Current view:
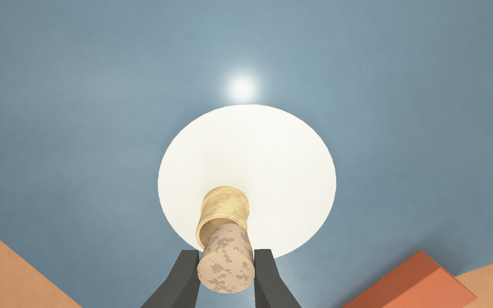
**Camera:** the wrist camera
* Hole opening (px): (221, 236)
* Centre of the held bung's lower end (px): (230, 237)
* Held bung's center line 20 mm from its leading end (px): (226, 266)
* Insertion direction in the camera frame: [-0.02, -0.32, 0.95]
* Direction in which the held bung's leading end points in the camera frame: [0.02, -0.33, 0.94]
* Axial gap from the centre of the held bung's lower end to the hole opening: 1.9 mm
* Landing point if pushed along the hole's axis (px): (230, 235)
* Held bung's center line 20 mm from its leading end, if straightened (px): (228, 265)
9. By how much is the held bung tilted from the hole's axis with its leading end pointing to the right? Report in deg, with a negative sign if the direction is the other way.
2
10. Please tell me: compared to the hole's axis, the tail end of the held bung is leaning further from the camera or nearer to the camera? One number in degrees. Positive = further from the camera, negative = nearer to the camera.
1
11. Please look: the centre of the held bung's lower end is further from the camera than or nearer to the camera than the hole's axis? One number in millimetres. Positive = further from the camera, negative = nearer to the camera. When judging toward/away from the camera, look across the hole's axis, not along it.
-1.0
